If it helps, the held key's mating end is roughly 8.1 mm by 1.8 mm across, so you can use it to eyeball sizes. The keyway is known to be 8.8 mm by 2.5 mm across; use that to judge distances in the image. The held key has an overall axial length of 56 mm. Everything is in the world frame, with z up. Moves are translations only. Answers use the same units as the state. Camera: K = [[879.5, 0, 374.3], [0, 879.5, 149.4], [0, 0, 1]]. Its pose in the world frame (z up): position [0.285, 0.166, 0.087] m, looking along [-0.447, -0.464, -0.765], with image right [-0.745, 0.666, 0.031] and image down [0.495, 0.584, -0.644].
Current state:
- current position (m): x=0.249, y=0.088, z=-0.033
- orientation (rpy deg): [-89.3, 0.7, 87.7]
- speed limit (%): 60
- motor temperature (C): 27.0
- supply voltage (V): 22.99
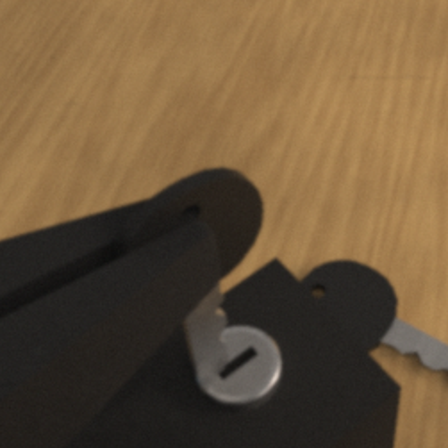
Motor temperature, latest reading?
27.0 C
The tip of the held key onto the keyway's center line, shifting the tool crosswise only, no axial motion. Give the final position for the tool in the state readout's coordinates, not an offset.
x=0.245, y=0.089, z=-0.033
